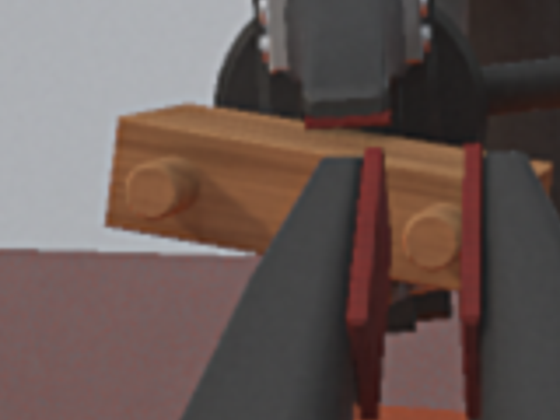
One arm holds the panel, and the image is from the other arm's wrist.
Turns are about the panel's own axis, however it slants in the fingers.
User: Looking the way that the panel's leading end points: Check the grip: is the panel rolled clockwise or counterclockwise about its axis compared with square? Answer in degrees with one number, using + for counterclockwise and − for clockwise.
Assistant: +12

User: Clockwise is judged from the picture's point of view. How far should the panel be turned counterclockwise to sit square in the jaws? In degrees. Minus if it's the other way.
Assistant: +12
